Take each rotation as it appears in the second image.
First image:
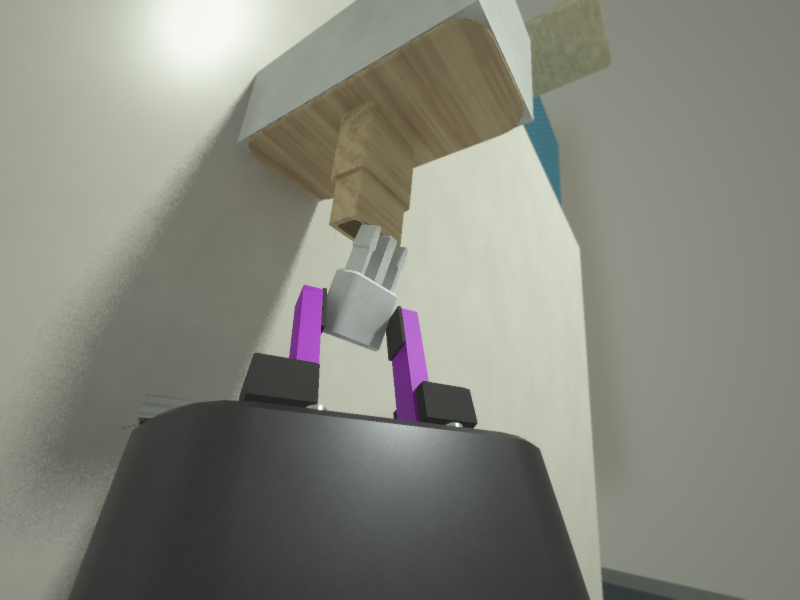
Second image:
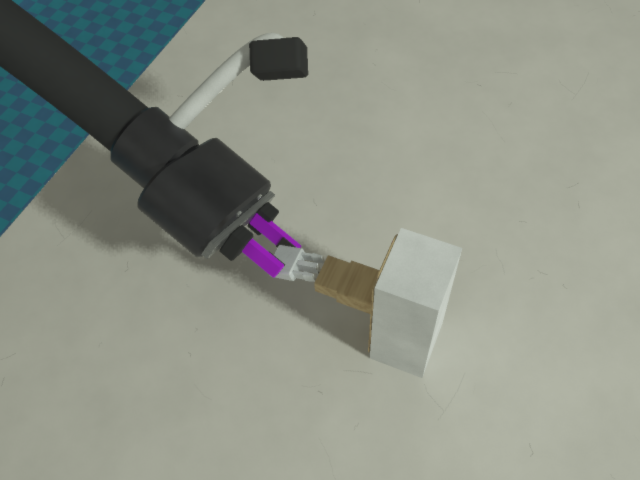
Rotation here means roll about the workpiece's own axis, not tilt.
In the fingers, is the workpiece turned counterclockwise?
Yes
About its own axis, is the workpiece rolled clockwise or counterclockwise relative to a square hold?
Counterclockwise
